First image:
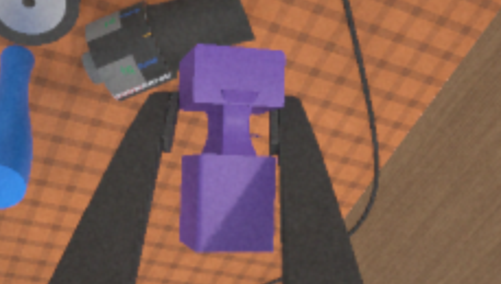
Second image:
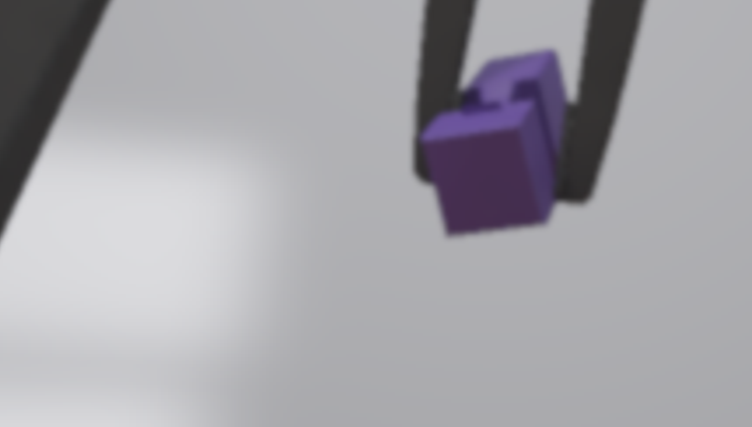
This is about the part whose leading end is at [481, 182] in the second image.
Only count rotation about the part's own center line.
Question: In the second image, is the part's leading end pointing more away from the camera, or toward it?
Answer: Toward
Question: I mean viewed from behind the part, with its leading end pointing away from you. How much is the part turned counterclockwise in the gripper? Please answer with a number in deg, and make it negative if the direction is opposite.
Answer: -15
